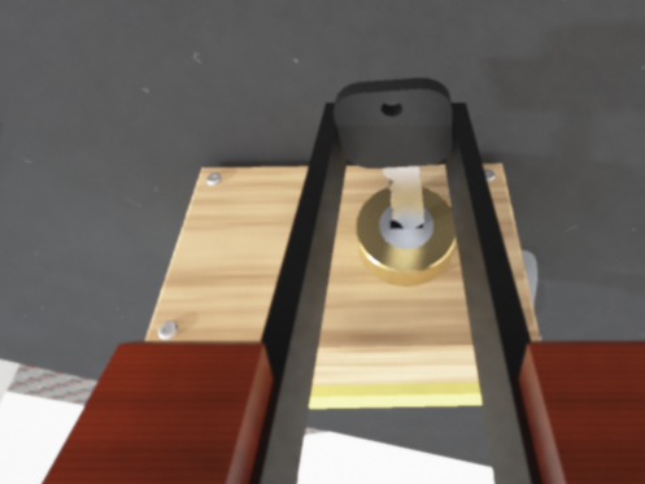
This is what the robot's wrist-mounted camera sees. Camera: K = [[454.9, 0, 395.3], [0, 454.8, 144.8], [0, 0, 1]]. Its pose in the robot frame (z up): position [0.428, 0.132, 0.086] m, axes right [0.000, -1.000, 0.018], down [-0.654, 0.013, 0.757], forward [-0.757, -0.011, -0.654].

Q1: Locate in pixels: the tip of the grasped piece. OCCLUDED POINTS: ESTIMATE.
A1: (408, 225)
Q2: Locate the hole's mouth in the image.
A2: (406, 224)
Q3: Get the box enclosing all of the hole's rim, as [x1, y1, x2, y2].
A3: [389, 219, 423, 229]
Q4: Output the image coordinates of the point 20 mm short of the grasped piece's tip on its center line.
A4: (402, 179)
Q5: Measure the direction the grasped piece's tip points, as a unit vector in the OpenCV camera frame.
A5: [0.09, 0.65, 0.76]
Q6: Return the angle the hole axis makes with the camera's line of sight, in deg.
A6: 31
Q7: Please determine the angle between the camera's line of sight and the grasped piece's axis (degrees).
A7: 31
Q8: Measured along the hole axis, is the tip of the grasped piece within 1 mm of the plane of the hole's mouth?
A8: yes
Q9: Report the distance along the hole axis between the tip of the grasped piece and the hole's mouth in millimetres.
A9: 0 mm
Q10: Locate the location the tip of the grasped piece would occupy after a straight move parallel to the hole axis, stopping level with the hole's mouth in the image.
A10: (408, 226)
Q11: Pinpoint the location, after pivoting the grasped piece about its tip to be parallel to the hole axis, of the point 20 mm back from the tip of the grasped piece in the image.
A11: (410, 179)
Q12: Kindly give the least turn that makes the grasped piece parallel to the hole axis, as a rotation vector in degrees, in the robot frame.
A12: [0, 0, -5]
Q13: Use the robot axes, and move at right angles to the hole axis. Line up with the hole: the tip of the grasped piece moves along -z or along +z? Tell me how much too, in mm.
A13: 1 mm -z
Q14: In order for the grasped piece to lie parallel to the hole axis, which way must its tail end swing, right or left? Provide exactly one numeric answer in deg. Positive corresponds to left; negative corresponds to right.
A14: -5
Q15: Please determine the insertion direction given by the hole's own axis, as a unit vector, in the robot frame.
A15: [-1.00, 0.00, 0.00]
